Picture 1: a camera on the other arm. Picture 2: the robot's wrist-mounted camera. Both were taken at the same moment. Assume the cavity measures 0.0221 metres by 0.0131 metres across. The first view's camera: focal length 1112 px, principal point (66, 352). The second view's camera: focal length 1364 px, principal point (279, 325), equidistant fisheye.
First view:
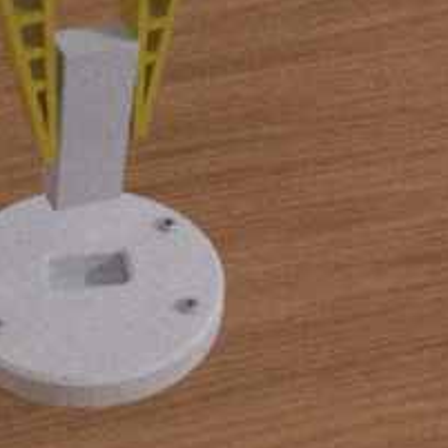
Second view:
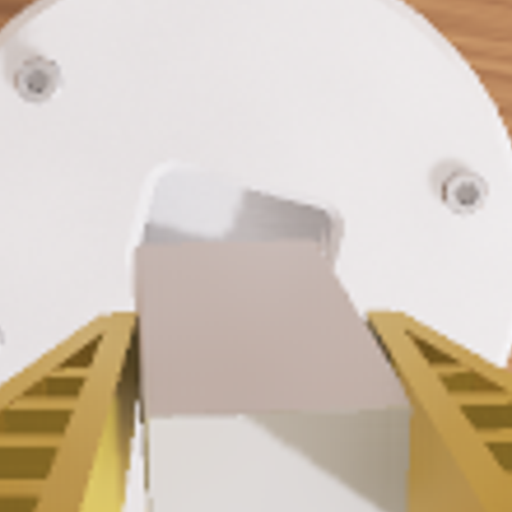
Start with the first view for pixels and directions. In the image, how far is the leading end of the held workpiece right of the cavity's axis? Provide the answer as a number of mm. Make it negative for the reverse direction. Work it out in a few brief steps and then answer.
Tip at (80, 193), cavity at (87, 267)
Gap along the axis ≈ 26.5 mm
Pushed straight in, it lands at (82, 266)
Its miss has a component of 5.0 px left
Scale that way ≈ 3.6 px/mm
Offset = 5.0 / 3.6 = 1.4 mm
Final answer: -1.4

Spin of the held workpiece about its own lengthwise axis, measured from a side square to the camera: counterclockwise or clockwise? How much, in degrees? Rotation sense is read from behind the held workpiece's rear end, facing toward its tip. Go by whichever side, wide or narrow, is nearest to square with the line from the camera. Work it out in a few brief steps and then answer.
Across its tip, its midline runs from (47, 200) to (113, 186)
Square to the camera, that would run from (44, 190) to (116, 196)
So it's rolled about 26° counterclockwise
Final answer: 26° counterclockwise

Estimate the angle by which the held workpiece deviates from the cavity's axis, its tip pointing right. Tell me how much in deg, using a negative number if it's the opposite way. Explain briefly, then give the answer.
Tip at (80, 193)
30 mm back along its center line: (89, 98)
If it were straight, that would be at (78, 97)
The difference has a component of 10.9 px right
At about 4.16 px/mm, that's 10.9 / 4.16 = 2.6 mm
Its rear end leans asin(2.6 / 30) = 5° that way, so its tip points left
Final answer: -5

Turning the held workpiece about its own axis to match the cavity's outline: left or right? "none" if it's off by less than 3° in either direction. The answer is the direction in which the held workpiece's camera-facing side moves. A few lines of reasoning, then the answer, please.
Across its tip, its midline runs from (47, 200) to (113, 186)
Matched to the cavity, that would run from (45, 194) to (116, 192)
So it's rolled about 15° right
Final answer: left
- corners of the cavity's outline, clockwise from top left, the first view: (45, 255), (123, 247), (130, 279), (50, 288)
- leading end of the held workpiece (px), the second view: (226, 288)
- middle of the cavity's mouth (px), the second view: (234, 243)
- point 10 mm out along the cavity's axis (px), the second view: (235, 262)
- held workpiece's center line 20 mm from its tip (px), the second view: (245, 352)
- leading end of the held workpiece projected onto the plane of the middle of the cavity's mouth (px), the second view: (225, 234)

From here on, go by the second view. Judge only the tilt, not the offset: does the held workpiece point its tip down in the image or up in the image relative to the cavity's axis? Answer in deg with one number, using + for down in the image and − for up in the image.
-2

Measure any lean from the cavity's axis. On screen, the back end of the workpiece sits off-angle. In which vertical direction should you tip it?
Up
